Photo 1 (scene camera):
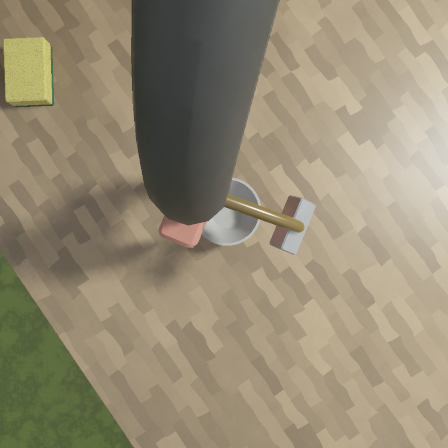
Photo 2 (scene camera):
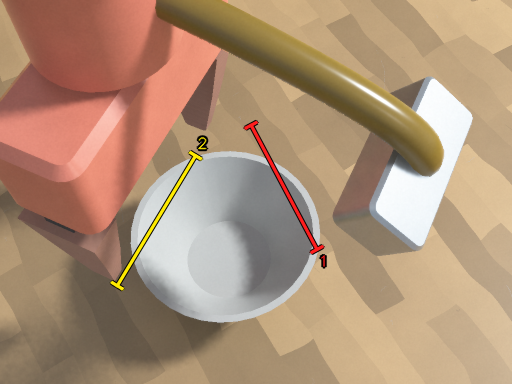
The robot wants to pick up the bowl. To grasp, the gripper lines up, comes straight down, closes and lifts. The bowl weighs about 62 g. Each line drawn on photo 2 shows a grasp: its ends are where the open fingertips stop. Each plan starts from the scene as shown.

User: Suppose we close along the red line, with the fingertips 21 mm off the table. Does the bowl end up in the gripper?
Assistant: No.

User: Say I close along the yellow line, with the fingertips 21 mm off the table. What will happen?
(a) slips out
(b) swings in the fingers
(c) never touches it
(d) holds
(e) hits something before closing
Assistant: a
